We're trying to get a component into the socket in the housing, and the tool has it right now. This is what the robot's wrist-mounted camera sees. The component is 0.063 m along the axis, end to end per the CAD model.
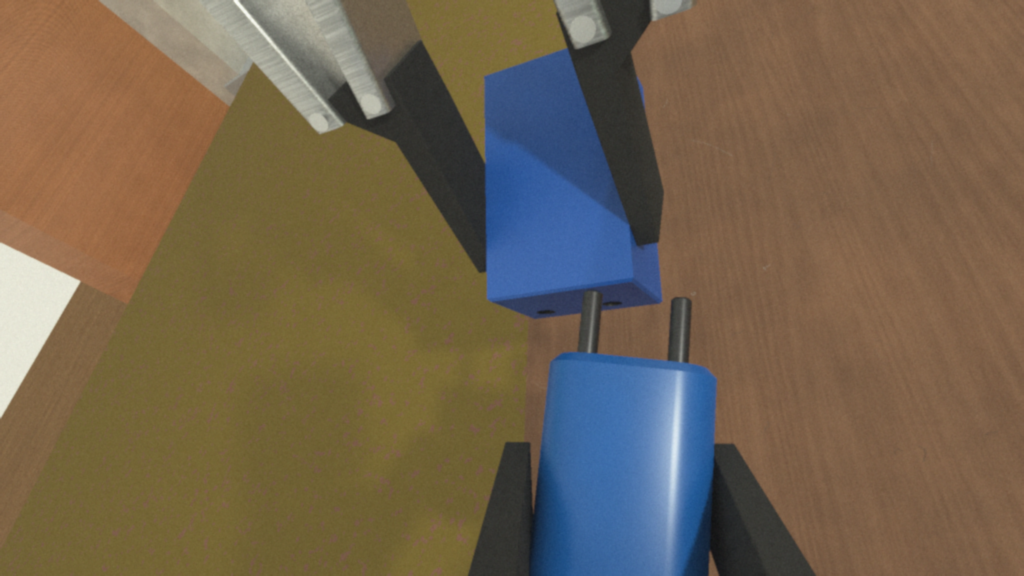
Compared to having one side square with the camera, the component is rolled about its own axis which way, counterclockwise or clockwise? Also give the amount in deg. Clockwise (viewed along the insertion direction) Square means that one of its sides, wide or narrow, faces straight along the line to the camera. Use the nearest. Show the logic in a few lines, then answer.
Across its tip, its midline runs from (583, 290) to (691, 299)
Square to the camera, that would run from (583, 291) to (691, 299)
So it's rolled about 1° clockwise
Answer: clockwise, 1°

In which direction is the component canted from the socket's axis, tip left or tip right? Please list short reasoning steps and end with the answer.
Tip at (636, 295)
50 mm back along its center line: (618, 538)
If it were straight, that would be at (656, 541)
The difference has a component of 38.2 px left
At about 5.15 px/mm, that's 38.2 / 5.15 = 7.4 mm
Its back end leans asin(7.4 / 50) = 9° that way, so its tip points right
Answer: right

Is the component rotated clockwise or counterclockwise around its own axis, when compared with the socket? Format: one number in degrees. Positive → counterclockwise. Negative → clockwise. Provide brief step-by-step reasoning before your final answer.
Across its tip, its midline runs from (583, 290) to (691, 299)
Matched to the socket, that would run from (586, 294) to (691, 295)
So it's rolled about 18° clockwise
Answer: -18

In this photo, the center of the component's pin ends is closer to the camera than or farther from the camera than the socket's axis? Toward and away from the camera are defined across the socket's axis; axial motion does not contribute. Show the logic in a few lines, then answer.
Tip at (636, 295), socket at (578, 308)
Gap along the axis ≈ 3.9 mm
Pushed straight in, it lands at (635, 277)
Its miss has a component of 26.3 px closer to the camera
Scale that way ≈ 0.96 px/mm
Offset = 26.3 / 0.96 = 27.4 mm
Answer: closer

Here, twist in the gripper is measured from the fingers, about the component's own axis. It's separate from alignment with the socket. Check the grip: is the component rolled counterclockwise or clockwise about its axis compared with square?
counterclockwise

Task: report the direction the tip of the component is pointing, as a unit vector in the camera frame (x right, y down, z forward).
[0.13, -0.96, 0.24]
